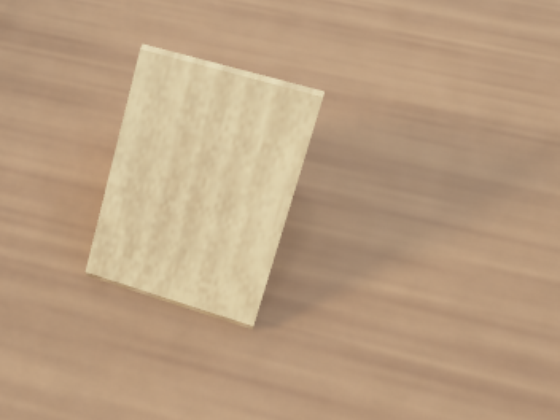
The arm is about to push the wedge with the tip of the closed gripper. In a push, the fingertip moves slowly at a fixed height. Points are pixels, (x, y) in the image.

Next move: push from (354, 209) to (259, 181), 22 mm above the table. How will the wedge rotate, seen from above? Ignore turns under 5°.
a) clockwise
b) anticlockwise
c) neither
c
